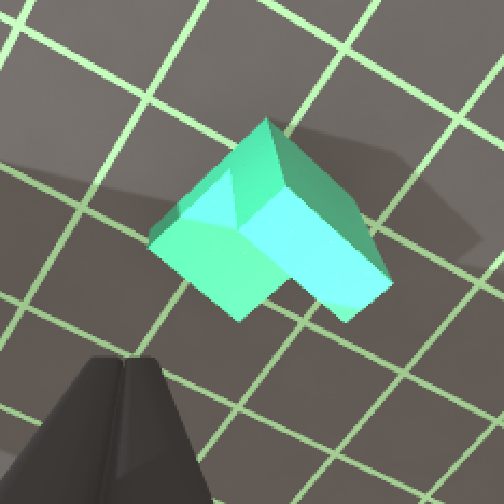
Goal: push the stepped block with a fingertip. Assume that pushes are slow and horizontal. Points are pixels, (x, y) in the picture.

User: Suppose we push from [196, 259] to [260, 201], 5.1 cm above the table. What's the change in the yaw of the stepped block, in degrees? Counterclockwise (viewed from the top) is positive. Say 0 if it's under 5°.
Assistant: -29
